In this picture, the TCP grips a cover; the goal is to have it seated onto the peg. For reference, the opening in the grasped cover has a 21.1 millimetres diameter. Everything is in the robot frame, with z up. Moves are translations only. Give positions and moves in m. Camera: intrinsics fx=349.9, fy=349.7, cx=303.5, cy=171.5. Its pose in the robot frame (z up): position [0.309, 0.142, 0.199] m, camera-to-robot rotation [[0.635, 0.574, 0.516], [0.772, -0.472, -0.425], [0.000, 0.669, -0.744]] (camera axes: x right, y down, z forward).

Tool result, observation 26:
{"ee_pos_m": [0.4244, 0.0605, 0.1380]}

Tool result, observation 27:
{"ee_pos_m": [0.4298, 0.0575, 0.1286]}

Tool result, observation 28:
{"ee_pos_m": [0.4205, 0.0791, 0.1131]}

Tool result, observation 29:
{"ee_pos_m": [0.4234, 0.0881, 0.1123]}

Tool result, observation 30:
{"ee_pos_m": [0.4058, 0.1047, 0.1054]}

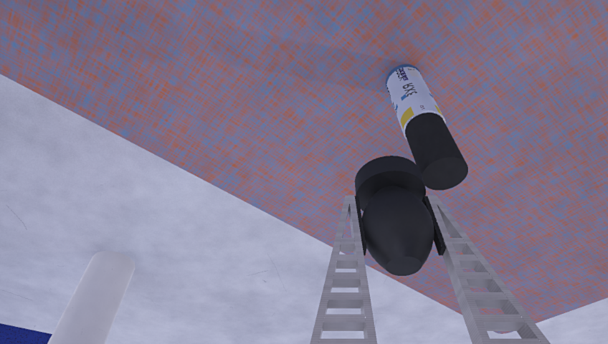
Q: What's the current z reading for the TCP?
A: 0.1054
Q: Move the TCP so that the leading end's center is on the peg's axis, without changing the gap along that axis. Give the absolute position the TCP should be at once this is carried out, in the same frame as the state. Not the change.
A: [0.4252, 0.1233, 0.1054]
